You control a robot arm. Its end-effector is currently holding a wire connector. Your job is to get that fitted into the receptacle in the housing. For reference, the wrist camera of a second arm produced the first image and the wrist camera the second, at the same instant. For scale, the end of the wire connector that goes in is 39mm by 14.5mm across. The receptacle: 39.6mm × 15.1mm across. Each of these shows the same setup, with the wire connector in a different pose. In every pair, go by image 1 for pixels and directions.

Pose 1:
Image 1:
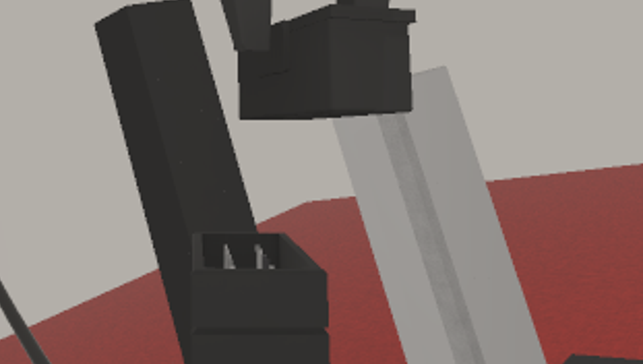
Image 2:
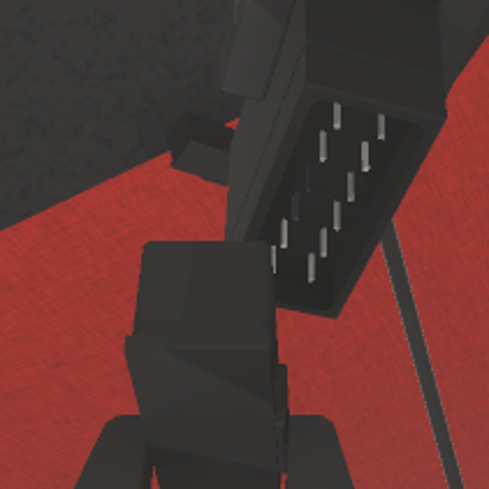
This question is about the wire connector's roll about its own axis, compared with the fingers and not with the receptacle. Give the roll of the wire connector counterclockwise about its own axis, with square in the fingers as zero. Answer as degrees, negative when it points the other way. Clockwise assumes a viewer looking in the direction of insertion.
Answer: 0.0
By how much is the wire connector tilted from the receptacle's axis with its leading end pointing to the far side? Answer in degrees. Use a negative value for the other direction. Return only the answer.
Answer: 0.0
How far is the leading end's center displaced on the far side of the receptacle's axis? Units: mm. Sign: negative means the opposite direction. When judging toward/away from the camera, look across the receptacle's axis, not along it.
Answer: 5

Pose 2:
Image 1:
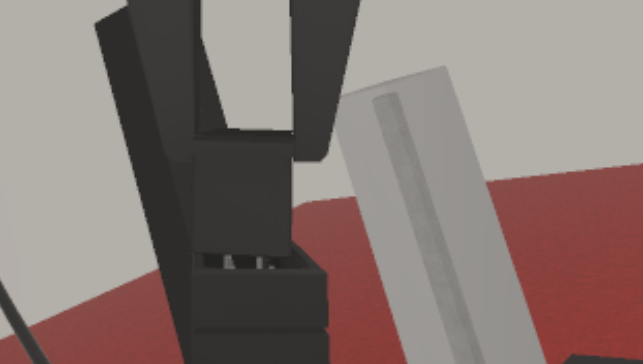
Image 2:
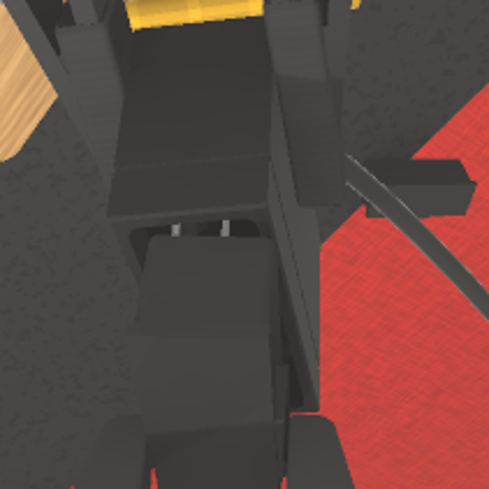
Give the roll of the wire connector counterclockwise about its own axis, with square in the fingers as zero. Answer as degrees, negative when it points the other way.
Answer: -0.1
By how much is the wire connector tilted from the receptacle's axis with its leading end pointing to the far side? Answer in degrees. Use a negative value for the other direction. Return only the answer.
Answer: 3.9
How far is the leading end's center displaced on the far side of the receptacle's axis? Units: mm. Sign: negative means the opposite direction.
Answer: 0

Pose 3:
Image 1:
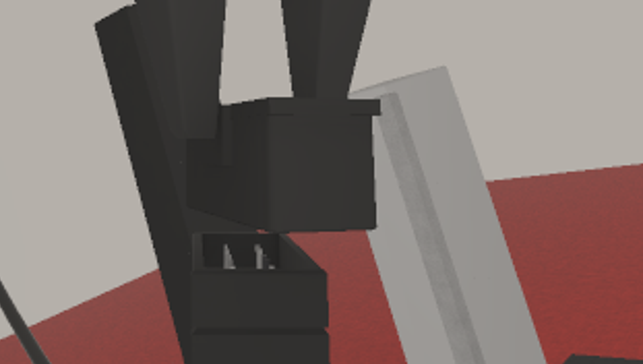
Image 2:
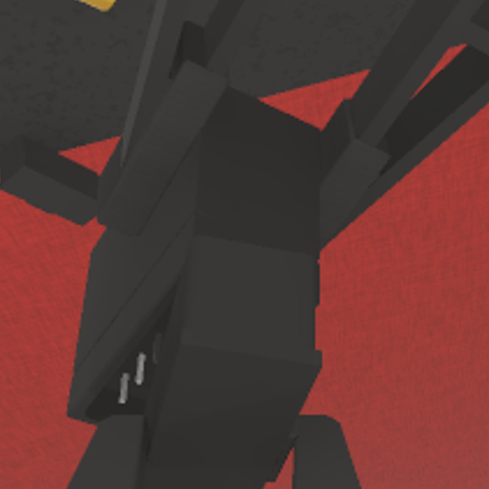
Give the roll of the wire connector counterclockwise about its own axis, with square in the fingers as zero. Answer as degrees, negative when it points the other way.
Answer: -15.8
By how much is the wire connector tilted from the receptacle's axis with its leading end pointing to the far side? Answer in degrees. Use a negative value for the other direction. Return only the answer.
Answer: 0.0
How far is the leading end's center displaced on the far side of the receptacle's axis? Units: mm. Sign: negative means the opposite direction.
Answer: -16

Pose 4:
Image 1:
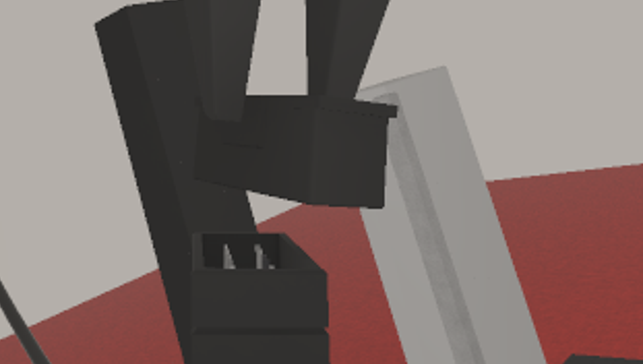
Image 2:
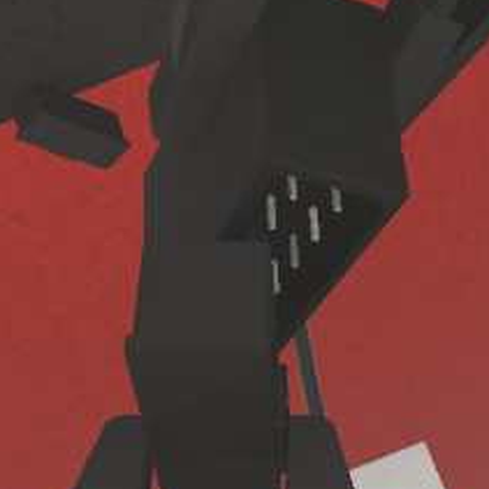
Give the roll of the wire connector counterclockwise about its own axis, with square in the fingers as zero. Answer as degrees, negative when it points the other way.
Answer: 0.0
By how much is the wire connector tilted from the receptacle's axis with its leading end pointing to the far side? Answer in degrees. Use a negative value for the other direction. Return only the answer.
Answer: 0.4
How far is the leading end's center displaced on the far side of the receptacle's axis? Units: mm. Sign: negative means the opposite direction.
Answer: 3
